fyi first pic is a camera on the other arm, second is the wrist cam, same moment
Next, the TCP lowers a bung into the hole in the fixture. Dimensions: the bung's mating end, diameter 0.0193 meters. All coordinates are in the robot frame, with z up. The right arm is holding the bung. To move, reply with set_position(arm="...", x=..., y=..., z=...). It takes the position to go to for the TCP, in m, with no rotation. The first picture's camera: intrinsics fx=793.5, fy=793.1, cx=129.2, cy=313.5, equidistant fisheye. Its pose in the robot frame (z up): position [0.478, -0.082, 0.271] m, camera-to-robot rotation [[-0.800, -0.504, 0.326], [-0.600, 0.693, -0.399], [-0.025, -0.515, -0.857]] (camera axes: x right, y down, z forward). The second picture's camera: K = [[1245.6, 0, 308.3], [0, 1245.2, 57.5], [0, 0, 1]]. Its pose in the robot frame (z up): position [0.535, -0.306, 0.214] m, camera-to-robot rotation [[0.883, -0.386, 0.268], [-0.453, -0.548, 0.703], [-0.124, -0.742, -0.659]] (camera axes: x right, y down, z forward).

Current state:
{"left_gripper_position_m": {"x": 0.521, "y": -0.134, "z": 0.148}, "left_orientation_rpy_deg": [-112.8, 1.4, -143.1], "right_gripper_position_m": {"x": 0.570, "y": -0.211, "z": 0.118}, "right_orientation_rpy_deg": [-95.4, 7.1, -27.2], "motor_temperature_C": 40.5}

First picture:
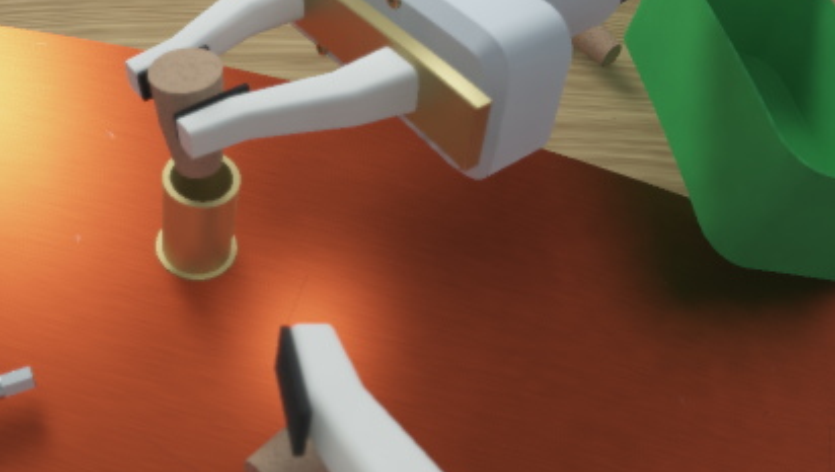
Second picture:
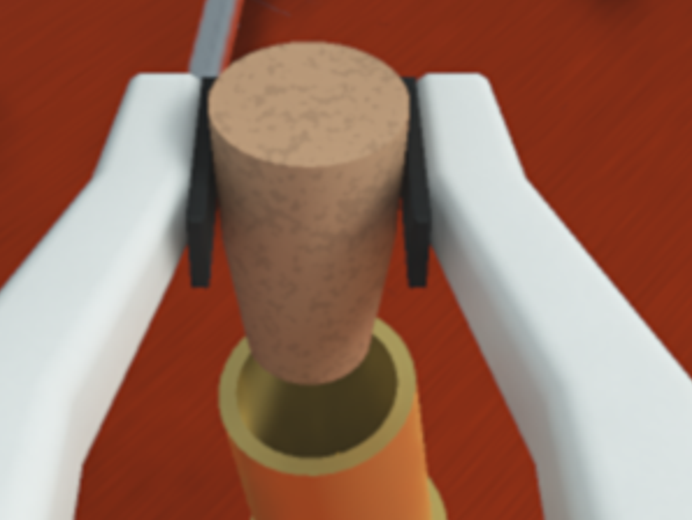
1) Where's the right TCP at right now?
{"x": 0.570, "y": -0.211, "z": 0.118}
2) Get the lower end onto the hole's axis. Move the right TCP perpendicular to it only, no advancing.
set_position(arm="right", x=0.569, y=-0.212, z=0.118)
